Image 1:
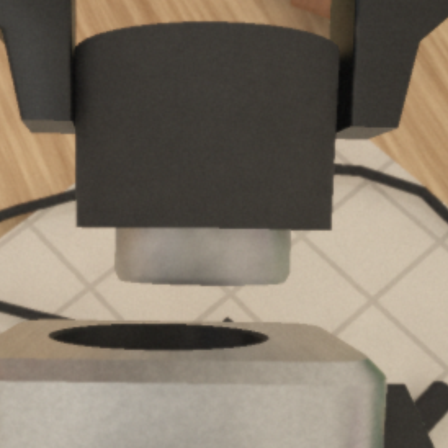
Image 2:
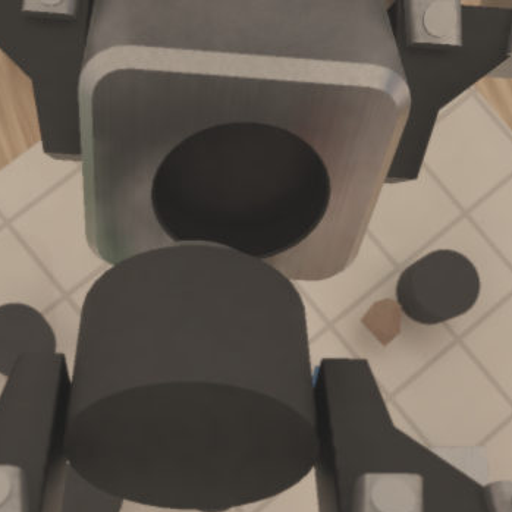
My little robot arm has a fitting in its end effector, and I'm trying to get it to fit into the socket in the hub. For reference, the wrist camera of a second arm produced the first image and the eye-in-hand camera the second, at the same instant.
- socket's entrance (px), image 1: (158, 335)
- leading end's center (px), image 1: (201, 280)
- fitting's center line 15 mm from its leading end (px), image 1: (204, 160)
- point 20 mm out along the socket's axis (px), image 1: (160, 152)
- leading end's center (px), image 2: (193, 292)
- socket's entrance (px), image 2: (240, 198)
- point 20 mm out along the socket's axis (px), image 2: (244, 307)
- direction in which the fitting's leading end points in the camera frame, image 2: [0.02, -0.80, 0.60]
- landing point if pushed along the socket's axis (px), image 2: (194, 265)
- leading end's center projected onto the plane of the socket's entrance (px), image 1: (200, 322)
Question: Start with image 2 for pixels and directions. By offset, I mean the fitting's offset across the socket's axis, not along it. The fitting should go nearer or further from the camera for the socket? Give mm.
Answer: Nearer, 13.2 mm.
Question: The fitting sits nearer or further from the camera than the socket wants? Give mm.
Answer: Further, 13.2 mm.
